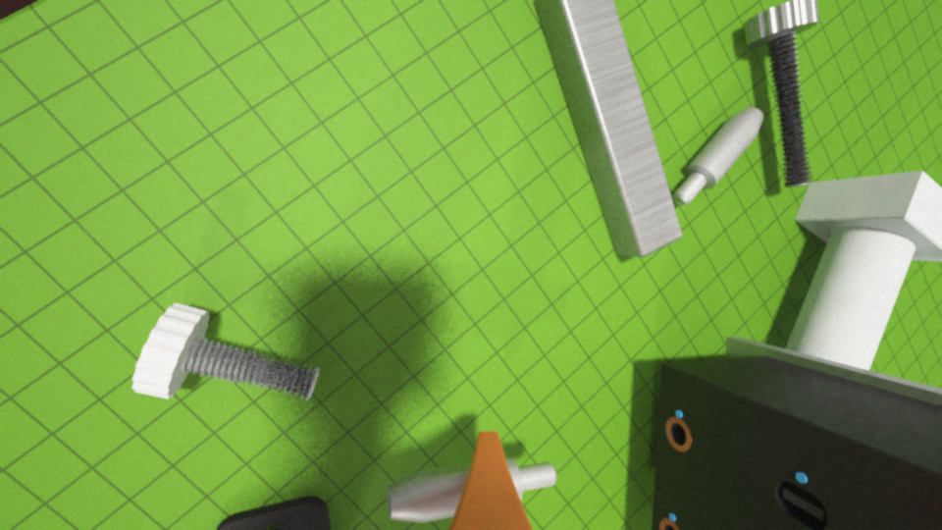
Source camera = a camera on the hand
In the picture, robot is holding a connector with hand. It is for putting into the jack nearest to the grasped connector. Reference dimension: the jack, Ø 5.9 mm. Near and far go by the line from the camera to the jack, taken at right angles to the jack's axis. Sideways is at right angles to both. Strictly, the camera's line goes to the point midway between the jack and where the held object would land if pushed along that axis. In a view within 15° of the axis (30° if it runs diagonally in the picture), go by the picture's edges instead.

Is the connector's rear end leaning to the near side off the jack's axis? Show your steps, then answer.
If it were straight, the connector would be seen about 64° from end-on
It's seen about 62° from end-on
Its rear end leans 64 - 62 = 2° to the near side, so its tip points to the far side
So: Yes
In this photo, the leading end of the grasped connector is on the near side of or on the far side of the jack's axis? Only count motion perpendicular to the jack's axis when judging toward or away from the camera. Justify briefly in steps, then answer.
Tip at x=552, y=473, jack at x=678, y=434
Gap along the axis ≈ 38.9 mm
Pushed straight in, it lands at x=677, y=453
Its miss has a component of 6.5 px to the far side
Scale that way ≈ 2.5 px/mm
Offset = 6.5 / 2.5 = 2.6 mm
So: Far side
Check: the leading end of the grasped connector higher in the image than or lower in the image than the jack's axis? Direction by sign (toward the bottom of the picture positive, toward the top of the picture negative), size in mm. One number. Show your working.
Tip at x=552, y=473, jack at x=678, y=434
Gap along the axis ≈ 38.9 mm
Pushed straight in, it lands at x=677, y=453
Its miss has a component of 19.5 px toward the bottom of the picture
Scale that way ≈ 4.05 px/mm
Offset = 19.5 / 4.05 = 4.8 mm
So: 4.8
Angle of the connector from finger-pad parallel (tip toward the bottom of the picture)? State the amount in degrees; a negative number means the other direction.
5
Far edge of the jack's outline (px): x=670, y=435
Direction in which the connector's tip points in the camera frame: [0.94, 0.01, 0.34]
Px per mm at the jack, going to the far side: 2.5
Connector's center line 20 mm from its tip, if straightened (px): x=477, y=484
